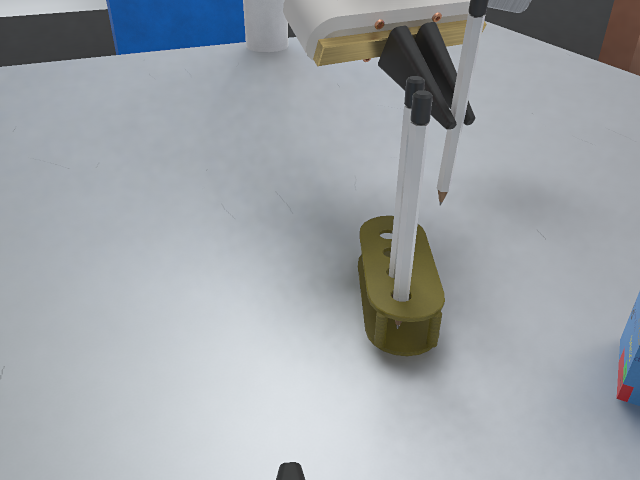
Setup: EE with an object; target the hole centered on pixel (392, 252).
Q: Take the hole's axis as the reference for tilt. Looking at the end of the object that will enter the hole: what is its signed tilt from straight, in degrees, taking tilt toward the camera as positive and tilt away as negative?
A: -10°
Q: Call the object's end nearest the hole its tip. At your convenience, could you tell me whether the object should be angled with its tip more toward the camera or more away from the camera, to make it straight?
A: Toward
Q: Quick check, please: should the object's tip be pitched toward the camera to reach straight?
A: Yes
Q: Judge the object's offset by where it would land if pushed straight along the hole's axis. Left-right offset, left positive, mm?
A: -21 mm
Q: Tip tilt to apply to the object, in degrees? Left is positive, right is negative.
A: -2°
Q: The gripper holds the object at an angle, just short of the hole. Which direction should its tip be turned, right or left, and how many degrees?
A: Right, 2 degrees
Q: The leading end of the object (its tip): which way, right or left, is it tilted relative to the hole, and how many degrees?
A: Left, 2°
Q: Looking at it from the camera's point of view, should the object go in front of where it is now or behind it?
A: front
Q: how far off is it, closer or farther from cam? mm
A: farther, 34 mm
